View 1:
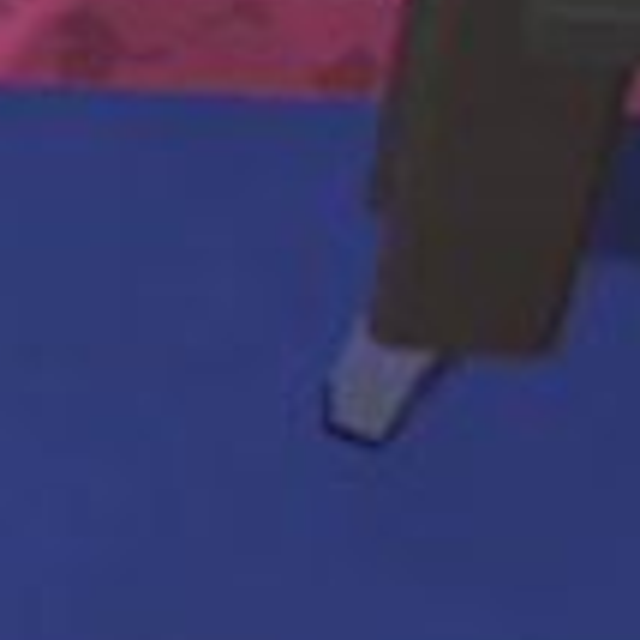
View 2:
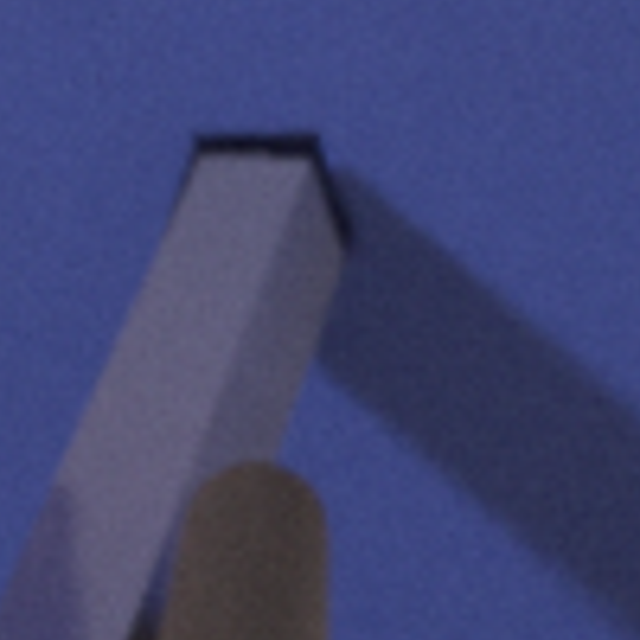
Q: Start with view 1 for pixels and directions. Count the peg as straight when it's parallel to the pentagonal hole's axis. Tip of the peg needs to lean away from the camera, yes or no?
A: No
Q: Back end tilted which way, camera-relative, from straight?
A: Toward the camera.
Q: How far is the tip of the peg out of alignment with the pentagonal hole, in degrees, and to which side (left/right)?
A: 6 degrees, left
